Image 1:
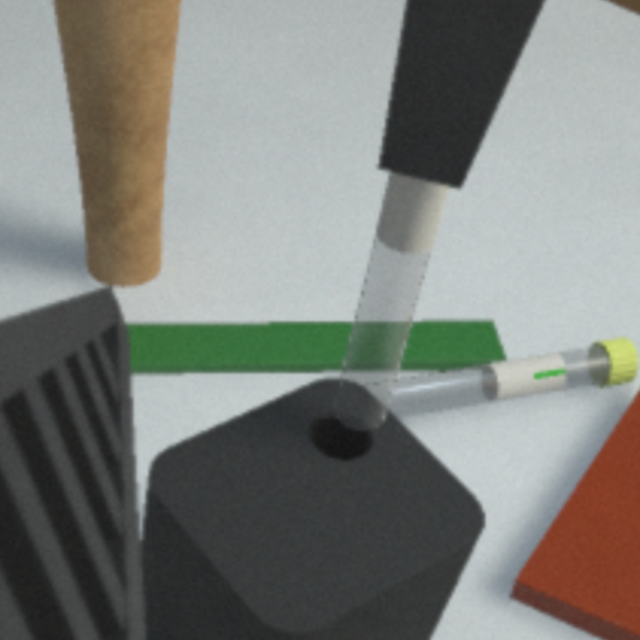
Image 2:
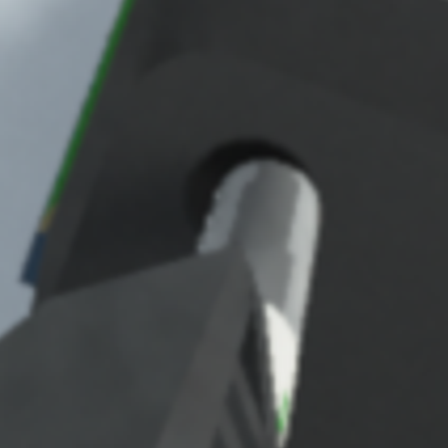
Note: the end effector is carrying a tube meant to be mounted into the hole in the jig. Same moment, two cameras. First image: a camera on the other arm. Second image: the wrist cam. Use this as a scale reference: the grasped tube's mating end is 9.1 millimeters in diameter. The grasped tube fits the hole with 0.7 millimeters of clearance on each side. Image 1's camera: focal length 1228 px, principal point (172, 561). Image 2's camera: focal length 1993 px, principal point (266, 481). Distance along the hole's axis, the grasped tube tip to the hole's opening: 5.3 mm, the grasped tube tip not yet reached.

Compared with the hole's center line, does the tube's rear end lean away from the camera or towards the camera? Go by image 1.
Away
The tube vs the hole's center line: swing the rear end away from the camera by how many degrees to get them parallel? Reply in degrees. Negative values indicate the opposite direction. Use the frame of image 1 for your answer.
-8.1
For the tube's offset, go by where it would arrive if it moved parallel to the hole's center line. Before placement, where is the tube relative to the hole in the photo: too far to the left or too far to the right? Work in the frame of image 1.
It's too far to the right.
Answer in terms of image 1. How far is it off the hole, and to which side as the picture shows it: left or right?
2.0 mm to the right
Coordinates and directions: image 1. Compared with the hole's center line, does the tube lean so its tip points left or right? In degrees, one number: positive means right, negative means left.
1.9
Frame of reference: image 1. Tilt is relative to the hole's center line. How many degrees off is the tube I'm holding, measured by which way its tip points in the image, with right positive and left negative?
1.9°
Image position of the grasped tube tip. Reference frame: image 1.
(358, 415)
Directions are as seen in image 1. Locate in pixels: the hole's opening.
(340, 435)
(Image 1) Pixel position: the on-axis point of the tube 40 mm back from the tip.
(411, 210)
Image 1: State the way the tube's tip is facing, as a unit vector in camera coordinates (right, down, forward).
[-0.10, 0.70, 0.71]
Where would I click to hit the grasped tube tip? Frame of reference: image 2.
(267, 209)
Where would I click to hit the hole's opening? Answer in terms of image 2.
(248, 199)
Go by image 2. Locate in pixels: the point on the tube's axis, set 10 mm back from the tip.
(258, 244)
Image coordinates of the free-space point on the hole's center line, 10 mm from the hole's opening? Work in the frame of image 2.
(248, 246)
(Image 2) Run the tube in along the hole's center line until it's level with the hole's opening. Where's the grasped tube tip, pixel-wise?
(267, 185)
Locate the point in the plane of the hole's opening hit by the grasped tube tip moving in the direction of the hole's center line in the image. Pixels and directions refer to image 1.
(352, 435)
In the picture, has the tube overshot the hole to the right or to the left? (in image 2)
It has overshot to the right.
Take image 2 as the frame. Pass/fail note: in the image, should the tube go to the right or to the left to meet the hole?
To the left
